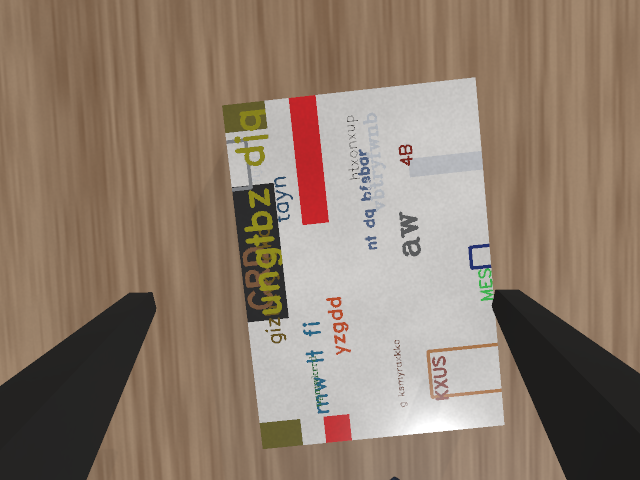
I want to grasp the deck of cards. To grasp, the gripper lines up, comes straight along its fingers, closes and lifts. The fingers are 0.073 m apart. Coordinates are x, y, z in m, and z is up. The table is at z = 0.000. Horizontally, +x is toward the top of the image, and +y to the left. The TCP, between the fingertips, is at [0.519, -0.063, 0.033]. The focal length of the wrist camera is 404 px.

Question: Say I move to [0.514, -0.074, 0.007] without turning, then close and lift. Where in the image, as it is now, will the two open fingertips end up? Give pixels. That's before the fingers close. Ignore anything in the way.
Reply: [231, 300] and [494, 298]

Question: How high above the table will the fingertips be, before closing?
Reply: 0.007 m

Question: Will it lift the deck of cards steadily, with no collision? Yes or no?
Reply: Yes
